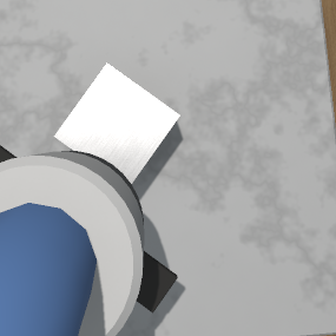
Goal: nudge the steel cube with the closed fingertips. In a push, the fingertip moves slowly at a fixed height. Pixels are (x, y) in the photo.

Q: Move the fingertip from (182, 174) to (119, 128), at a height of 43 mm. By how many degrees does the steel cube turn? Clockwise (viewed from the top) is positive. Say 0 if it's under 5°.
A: 0
